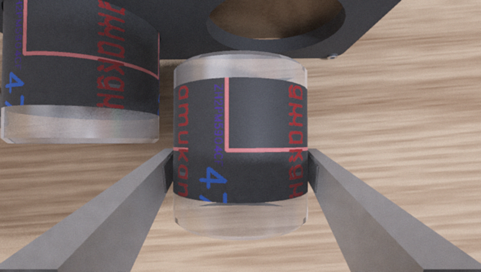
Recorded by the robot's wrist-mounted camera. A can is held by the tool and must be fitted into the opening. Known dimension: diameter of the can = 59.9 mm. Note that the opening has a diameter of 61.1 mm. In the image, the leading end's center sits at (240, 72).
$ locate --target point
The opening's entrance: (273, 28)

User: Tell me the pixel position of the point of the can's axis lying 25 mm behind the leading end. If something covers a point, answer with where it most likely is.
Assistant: (240, 126)

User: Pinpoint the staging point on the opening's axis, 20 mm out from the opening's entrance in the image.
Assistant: (273, 71)

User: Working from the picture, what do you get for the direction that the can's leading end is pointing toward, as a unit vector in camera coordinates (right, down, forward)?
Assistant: [0.00, -1.00, 0.02]

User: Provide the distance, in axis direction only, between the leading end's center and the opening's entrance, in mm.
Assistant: 20.0

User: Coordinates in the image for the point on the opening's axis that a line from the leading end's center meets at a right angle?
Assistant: (273, 71)

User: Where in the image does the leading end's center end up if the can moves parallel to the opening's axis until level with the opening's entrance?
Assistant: (240, 30)

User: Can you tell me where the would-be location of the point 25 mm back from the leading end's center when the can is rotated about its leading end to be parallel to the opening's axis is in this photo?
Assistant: (240, 126)

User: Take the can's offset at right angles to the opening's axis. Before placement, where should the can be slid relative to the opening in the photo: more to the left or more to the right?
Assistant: It should be slid more to the right.

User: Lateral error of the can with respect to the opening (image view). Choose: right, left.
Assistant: Left

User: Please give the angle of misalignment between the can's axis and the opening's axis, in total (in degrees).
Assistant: 0
